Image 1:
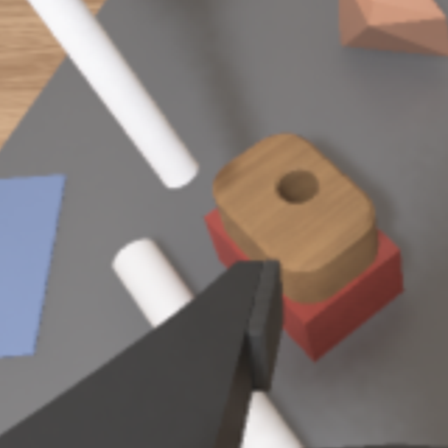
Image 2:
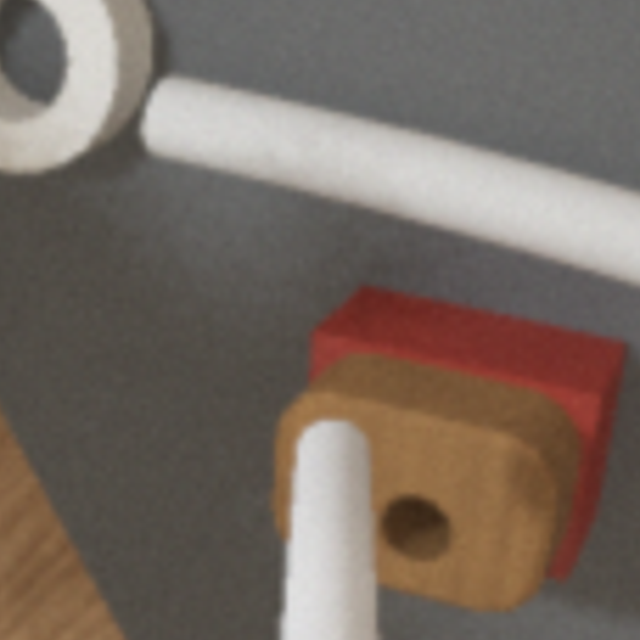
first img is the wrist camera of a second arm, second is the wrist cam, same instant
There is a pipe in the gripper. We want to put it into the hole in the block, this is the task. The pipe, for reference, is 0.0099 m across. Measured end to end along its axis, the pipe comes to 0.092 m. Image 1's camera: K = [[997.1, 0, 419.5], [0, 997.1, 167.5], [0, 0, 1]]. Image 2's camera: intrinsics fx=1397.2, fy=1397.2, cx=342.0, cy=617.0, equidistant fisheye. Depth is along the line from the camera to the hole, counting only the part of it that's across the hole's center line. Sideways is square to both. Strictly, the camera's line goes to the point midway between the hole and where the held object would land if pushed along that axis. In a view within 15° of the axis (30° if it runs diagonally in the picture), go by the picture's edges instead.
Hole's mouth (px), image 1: (298,184)
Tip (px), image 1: (181,174)
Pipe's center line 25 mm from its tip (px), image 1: (131,105)
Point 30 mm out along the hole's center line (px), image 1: (284,123)
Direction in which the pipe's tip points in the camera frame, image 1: [0.34, 0.69, 0.63]
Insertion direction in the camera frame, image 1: [0.03, 0.60, 0.80]
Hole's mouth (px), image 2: (415,532)
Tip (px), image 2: (333,453)
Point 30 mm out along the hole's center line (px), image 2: (355,622)
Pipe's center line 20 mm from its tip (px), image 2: (332,512)
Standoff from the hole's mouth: 40.2 mm
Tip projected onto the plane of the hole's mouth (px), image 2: (422,348)
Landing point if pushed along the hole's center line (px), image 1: (211,253)

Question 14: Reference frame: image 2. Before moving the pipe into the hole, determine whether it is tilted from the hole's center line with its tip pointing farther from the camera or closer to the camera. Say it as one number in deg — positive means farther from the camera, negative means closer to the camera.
15

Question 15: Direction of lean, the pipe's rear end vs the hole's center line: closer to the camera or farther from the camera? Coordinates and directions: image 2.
Closer

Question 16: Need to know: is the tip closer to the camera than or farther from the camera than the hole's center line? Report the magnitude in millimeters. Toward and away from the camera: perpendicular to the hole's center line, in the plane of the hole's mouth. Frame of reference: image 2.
29.9 mm closer

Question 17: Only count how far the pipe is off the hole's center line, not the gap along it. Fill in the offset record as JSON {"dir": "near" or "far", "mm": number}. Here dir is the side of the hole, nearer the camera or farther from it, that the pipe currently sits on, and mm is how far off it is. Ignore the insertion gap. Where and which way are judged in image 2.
{"dir": "near", "mm": 29.9}

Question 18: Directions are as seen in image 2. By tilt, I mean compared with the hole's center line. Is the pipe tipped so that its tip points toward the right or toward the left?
Its tip points toward the left.

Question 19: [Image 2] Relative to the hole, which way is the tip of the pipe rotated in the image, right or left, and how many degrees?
Left, 15 degrees
